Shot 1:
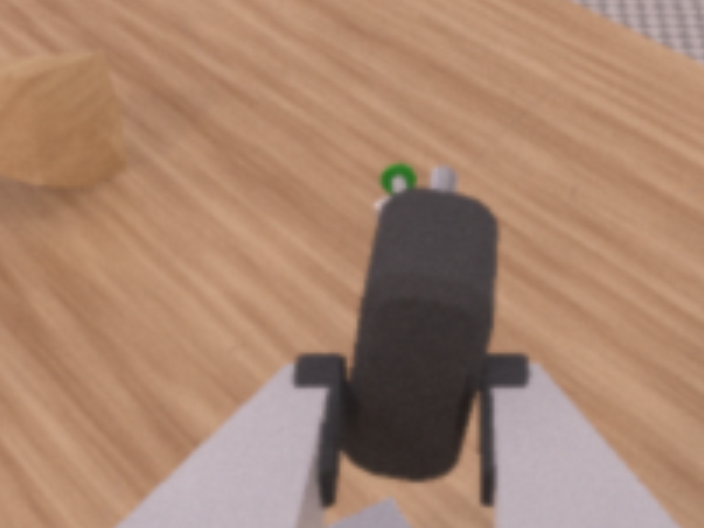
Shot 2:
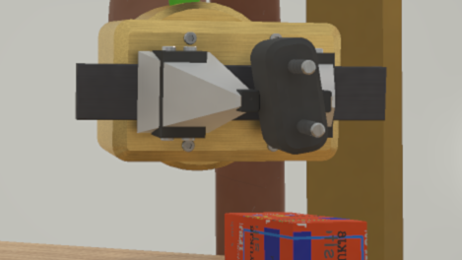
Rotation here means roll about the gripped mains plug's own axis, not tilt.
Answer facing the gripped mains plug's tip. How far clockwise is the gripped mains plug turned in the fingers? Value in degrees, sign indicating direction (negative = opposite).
-10

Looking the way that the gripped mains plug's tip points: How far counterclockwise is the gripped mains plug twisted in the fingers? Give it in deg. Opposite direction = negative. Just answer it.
-10

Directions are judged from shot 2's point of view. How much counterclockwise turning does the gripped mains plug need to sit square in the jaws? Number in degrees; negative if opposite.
-10

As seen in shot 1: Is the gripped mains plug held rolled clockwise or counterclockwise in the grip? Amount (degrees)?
10° clockwise
